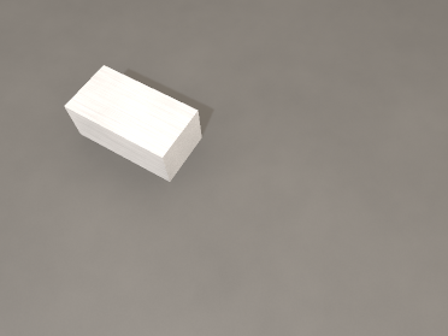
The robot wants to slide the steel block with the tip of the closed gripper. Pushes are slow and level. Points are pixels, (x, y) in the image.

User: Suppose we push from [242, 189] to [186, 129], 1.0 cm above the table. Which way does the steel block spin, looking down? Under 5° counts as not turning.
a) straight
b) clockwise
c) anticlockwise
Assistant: c
